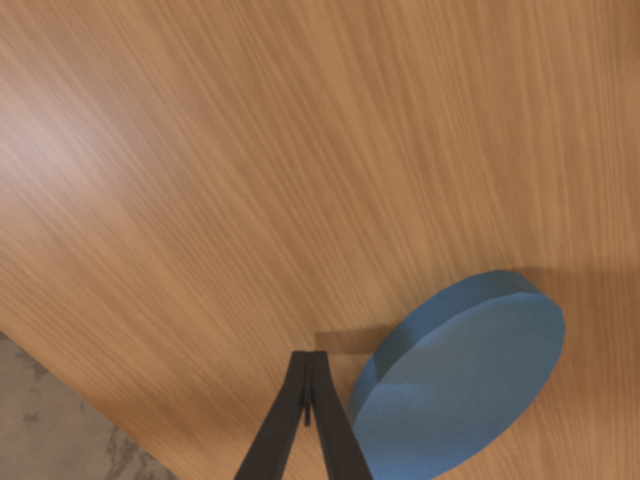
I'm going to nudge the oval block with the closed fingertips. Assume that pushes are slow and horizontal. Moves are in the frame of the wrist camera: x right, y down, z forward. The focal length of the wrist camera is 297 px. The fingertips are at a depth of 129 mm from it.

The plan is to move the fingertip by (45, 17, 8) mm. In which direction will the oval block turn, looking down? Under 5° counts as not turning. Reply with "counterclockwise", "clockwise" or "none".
none
